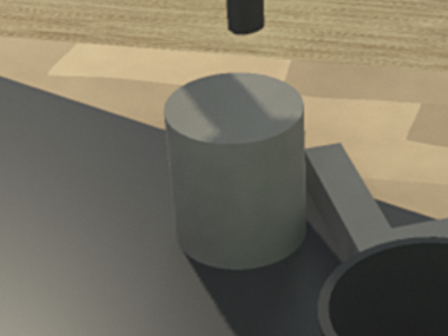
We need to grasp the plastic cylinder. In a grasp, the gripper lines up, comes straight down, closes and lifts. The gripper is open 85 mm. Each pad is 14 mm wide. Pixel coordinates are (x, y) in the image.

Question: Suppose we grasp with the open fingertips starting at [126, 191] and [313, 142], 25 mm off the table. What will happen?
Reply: It's held firmly, and lifts cleanly.
